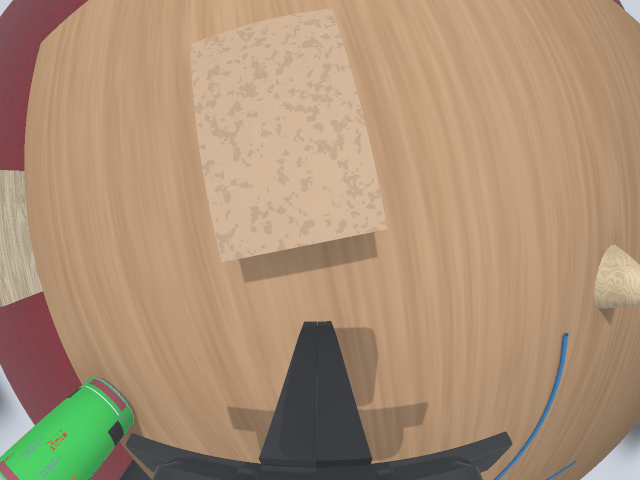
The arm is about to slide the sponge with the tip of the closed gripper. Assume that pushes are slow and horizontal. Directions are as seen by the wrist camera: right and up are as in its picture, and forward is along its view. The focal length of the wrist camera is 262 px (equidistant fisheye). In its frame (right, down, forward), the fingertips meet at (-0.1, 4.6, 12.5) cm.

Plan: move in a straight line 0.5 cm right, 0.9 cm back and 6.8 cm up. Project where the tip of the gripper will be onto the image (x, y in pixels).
(329, 191)

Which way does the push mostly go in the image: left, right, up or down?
up

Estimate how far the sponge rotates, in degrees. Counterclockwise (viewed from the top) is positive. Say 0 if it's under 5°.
9

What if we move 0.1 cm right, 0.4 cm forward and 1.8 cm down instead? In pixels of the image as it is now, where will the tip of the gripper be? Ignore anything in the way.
(319, 359)
